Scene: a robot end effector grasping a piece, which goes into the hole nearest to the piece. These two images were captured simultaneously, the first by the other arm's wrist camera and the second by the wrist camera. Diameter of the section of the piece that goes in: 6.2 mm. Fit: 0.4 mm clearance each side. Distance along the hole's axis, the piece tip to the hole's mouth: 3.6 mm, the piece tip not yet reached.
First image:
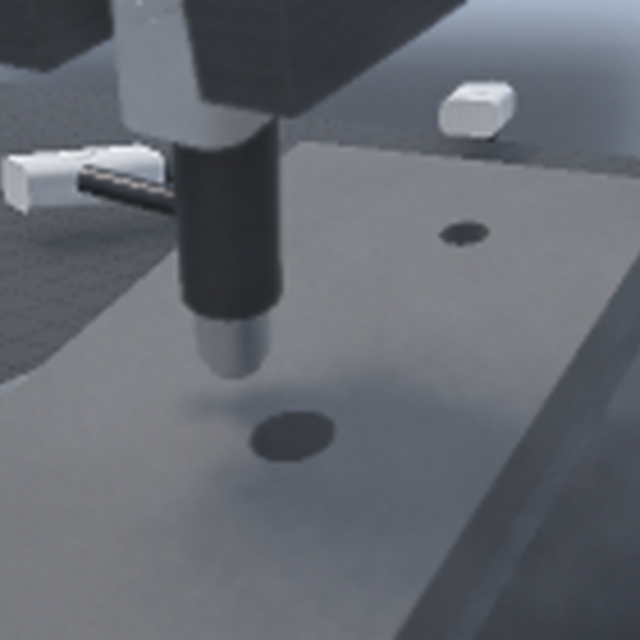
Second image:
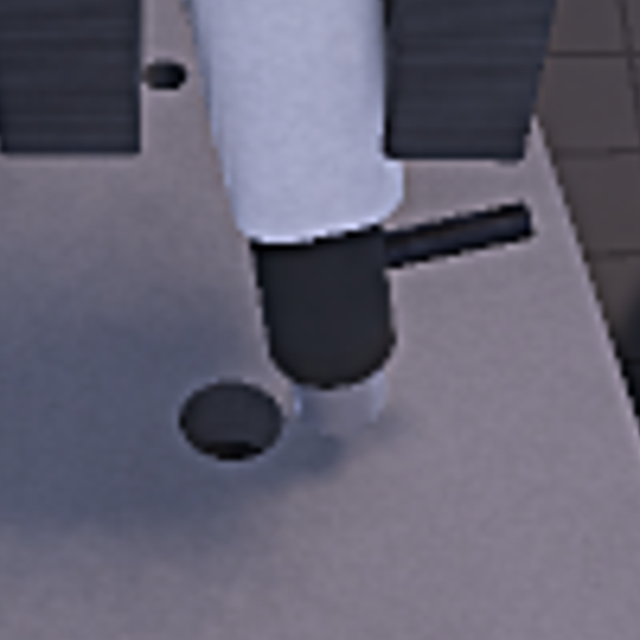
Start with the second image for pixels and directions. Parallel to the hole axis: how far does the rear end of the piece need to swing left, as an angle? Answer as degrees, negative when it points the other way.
-9
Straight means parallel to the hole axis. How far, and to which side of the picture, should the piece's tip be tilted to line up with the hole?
9° to the left
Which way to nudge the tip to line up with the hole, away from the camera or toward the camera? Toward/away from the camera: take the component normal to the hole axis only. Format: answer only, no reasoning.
Away
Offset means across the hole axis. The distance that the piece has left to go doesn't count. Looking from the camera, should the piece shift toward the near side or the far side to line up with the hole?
Far side
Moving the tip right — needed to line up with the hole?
No
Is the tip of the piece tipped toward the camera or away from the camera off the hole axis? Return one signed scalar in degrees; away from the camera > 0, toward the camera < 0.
+1
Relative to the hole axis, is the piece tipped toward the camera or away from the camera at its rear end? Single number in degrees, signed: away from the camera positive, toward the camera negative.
-1
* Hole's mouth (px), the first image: [292, 435]
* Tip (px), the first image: [234, 363]
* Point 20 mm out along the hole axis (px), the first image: [256, 218]
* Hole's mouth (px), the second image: [231, 420]
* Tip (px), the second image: [342, 413]
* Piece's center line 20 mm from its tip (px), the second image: [311, 204]
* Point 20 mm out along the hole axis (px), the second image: [238, 212]
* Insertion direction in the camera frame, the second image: [-0.03, 0.68, 0.73]
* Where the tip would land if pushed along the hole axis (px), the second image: [340, 447]
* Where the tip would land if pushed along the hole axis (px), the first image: [241, 398]
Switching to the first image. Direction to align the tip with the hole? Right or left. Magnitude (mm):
Right, 3.7 mm
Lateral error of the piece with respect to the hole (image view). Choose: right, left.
Left
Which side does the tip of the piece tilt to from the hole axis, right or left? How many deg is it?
Left, 6 deg
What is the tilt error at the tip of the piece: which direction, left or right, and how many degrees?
Left, 6°
